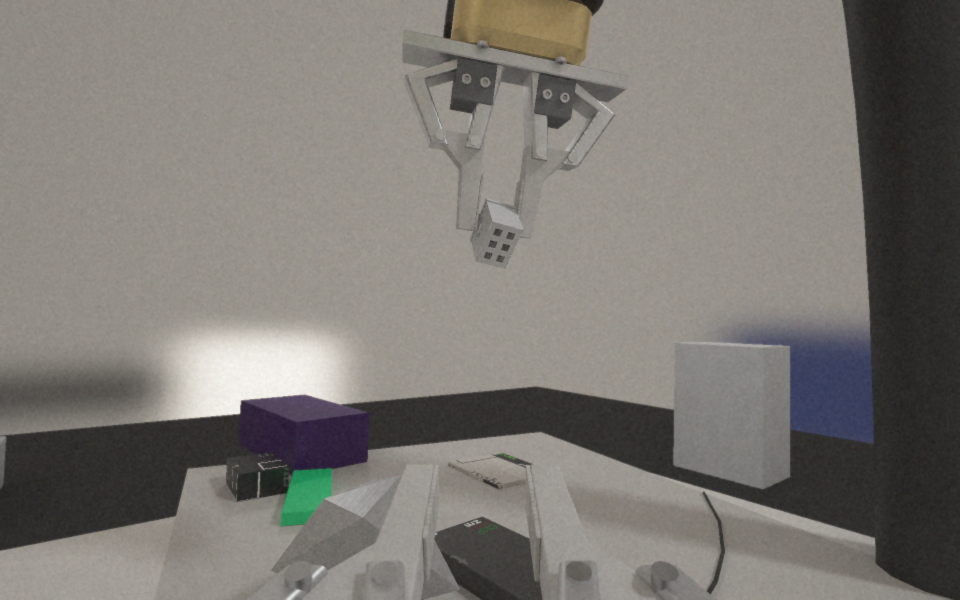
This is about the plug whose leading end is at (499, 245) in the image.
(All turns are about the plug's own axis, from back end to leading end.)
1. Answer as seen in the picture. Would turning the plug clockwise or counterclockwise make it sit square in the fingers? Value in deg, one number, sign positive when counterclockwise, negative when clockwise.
9.3

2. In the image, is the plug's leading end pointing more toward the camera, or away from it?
Toward

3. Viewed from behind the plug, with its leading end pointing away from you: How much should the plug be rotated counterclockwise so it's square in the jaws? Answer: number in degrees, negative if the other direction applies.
-9.3
